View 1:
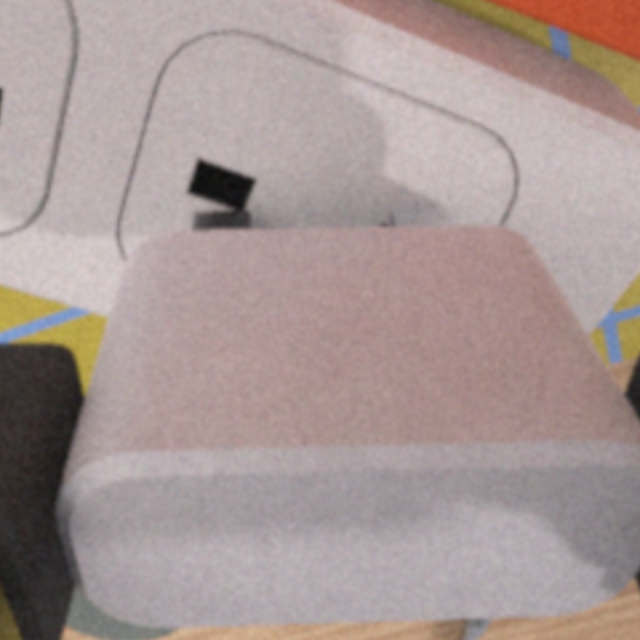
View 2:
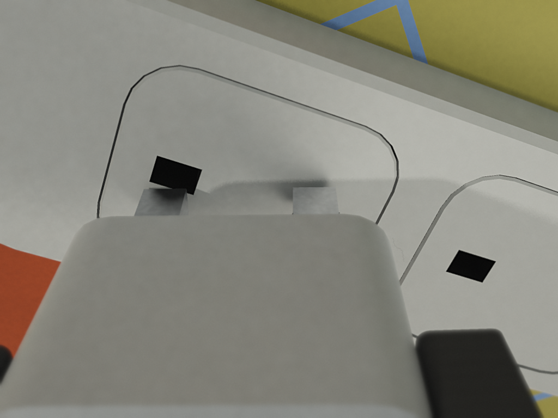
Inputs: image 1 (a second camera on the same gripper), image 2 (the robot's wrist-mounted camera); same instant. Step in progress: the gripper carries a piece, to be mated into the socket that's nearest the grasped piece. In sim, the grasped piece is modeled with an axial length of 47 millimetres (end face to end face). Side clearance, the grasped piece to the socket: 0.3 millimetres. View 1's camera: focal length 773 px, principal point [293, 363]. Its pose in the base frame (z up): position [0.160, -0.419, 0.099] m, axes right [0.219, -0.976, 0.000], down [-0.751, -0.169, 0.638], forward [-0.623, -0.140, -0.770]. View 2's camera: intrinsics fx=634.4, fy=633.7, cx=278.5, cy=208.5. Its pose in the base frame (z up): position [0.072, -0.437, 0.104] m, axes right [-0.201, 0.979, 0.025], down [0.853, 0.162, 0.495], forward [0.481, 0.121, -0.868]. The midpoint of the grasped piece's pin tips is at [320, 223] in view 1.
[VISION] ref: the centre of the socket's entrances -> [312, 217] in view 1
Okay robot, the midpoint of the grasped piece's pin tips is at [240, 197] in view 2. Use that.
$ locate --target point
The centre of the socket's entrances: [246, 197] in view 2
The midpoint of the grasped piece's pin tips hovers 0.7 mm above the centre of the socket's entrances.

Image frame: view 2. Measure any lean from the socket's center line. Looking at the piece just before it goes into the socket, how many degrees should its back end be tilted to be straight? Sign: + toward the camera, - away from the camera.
+2.9°

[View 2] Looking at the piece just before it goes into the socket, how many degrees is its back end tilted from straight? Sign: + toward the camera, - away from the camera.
-2.9°

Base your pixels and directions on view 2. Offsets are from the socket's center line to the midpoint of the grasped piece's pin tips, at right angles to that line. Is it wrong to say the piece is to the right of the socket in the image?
Yes

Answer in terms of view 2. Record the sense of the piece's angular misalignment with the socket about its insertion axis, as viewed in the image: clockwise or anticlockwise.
anticlockwise
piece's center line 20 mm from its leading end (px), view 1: [333, 320]
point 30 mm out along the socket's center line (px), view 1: [319, 392]
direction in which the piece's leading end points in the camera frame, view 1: [-0.04, -0.60, 0.80]
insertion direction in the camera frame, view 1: [0.00, -0.64, 0.77]
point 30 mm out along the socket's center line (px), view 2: [240, 328]
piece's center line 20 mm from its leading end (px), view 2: [230, 282]
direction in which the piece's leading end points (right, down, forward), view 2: [0.01, -0.54, 0.84]
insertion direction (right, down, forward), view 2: [-0.03, -0.50, 0.87]
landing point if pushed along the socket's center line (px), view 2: [240, 195]
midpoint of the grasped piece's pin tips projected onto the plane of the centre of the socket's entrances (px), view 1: [320, 220]
